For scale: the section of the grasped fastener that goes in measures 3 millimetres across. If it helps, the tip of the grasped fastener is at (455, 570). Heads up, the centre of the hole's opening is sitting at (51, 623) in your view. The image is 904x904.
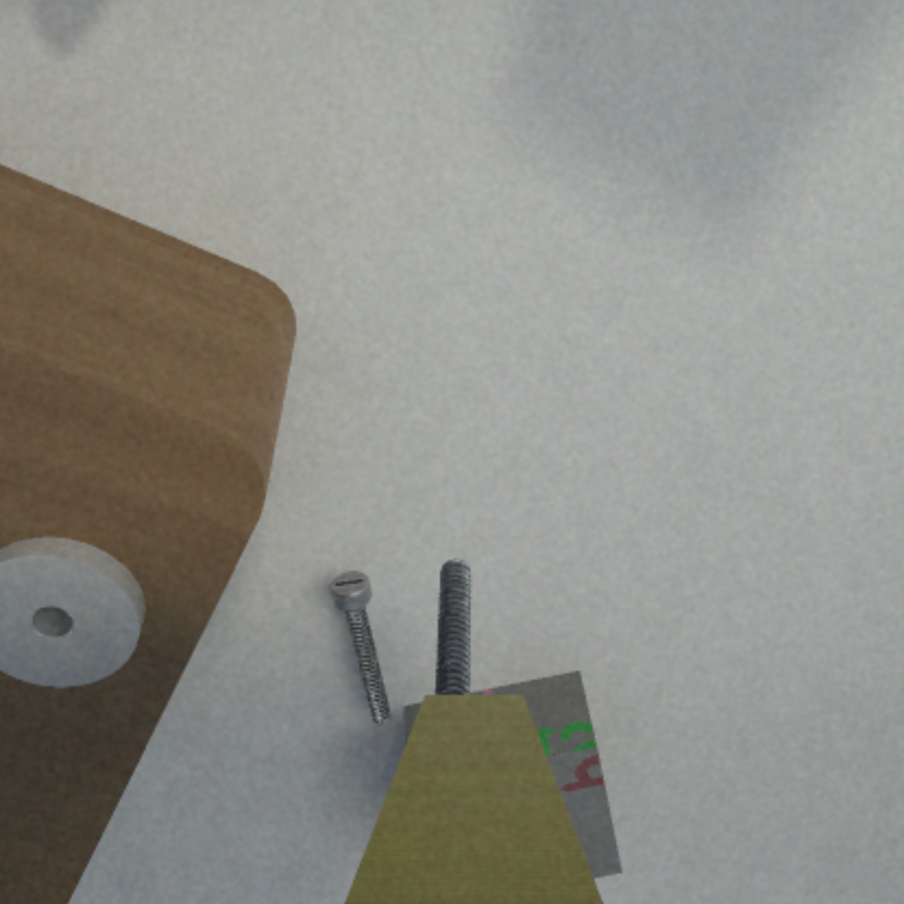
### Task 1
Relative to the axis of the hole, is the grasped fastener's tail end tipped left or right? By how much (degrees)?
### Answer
Left, 4 degrees
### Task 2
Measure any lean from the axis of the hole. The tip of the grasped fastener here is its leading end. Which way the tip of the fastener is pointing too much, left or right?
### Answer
It points too much to the right.
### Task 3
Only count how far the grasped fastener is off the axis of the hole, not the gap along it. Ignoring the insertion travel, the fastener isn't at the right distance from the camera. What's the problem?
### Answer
It's too close to the camera.
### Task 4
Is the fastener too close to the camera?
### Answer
Yes.
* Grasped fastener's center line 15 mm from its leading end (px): (452, 681)
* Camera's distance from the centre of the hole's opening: 11.0 cm
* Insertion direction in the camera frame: [-0.07, -0.46, 0.89]
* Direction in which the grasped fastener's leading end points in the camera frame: [0.00, -0.44, 0.90]
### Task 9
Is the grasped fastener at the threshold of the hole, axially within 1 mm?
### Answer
Yes
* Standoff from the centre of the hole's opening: 0.2 mm
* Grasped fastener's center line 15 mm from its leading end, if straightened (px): (465, 684)
